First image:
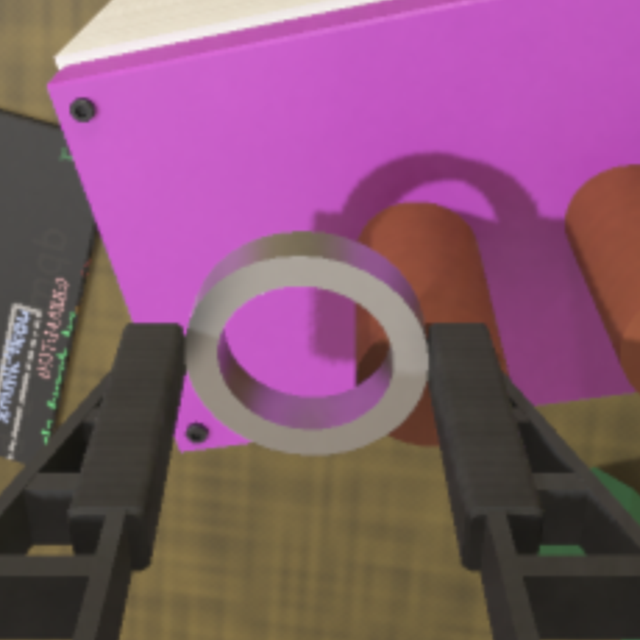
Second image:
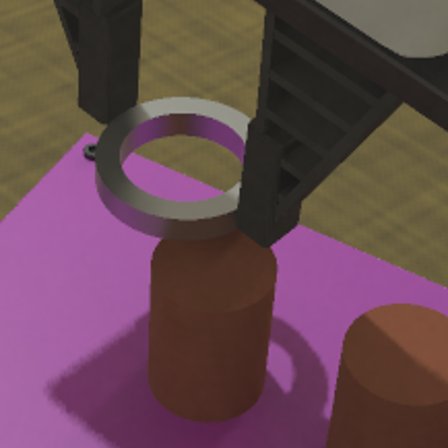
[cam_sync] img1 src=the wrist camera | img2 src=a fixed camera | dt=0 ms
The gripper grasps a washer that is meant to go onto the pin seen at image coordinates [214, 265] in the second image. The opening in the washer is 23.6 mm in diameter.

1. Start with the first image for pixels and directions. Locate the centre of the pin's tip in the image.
(431, 386)
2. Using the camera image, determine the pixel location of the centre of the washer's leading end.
(307, 329)
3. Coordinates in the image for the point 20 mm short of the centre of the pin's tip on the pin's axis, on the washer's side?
(446, 517)
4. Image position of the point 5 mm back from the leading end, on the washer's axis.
(305, 356)
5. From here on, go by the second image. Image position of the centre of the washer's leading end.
(183, 178)
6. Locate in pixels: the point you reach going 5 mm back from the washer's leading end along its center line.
(184, 158)
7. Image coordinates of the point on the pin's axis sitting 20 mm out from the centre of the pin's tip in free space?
(219, 183)
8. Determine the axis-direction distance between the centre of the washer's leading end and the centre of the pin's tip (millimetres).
1.8
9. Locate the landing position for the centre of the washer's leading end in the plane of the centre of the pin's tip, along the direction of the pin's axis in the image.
(182, 185)
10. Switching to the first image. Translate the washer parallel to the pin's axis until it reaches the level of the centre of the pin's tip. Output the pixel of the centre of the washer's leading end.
(308, 320)
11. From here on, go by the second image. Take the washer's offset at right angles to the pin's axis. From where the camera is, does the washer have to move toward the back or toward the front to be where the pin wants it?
front
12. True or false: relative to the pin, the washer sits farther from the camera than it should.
True
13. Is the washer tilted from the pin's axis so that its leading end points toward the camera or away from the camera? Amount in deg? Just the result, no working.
0 deg
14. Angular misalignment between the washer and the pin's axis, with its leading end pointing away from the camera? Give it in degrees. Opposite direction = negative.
0
